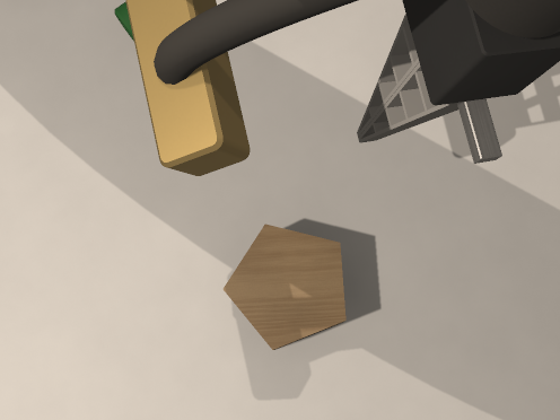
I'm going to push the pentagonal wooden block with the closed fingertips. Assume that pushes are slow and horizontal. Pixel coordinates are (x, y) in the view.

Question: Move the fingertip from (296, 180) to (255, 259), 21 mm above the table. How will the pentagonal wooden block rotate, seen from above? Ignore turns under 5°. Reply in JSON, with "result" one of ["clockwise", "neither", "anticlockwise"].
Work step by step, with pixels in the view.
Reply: In the view, it goes mostly down.
The center of mass is at (290, 287).
The push's line passes left of the center of mass.
Pushing down, left of the center of mass, turns it counterclockwise.
Answer: {"result": "anticlockwise"}
